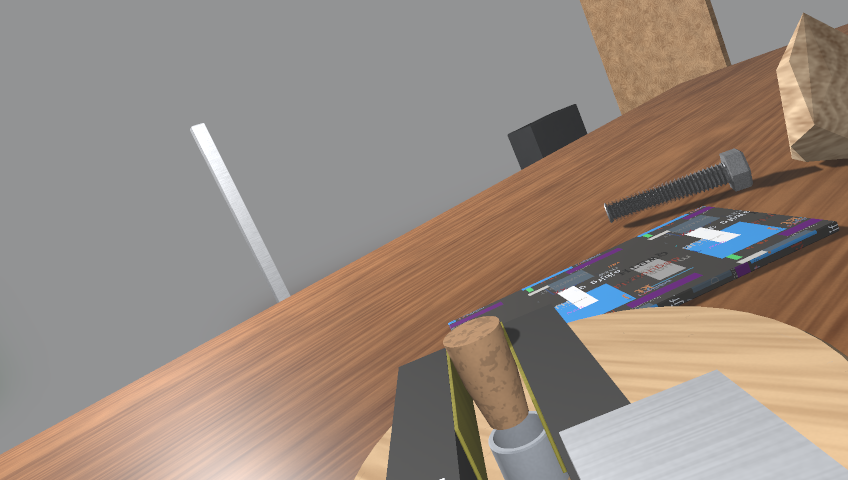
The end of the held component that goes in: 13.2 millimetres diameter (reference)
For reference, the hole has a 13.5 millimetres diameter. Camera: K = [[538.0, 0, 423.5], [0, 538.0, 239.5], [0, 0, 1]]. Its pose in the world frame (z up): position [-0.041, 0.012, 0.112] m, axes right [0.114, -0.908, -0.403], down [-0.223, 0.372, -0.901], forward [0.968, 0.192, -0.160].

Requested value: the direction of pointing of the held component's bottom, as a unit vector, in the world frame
[0.00, 0.00, -1.00]
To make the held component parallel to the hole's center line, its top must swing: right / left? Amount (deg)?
0°
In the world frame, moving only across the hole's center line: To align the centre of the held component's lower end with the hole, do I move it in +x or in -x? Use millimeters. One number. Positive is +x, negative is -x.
3.7
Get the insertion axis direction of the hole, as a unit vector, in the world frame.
[0.00, 0.00, -1.00]
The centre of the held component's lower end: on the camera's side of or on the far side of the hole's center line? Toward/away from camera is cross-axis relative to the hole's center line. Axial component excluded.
camera's side
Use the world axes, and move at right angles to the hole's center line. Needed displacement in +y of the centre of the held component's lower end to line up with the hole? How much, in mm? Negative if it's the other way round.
-0.2
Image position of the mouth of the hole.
(518, 430)
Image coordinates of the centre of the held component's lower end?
(508, 416)
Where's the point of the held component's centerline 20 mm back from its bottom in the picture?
(476, 342)
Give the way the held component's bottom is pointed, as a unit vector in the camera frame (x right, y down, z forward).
[0.40, 0.90, 0.16]
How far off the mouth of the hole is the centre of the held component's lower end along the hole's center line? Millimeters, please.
6.4 mm
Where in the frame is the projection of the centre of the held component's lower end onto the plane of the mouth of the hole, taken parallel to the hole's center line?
(518, 439)
